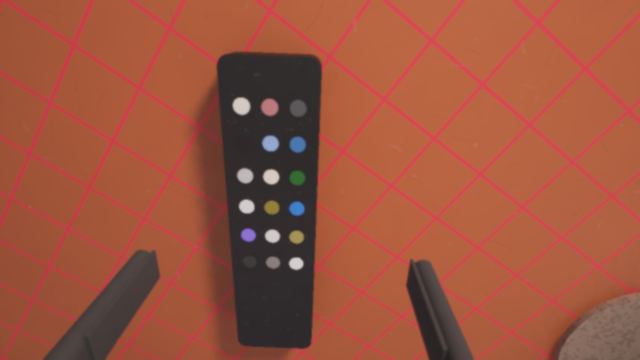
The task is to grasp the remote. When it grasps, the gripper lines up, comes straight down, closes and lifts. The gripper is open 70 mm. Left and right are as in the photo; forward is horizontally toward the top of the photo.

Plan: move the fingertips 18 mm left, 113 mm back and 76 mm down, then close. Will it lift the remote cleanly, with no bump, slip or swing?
No

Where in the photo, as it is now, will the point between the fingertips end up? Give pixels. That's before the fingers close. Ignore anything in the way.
(276, 339)

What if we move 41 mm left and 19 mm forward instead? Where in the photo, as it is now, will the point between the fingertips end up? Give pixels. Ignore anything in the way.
(123, 207)

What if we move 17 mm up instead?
(274, 312)

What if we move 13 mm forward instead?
(280, 229)

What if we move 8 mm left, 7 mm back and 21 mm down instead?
(266, 245)
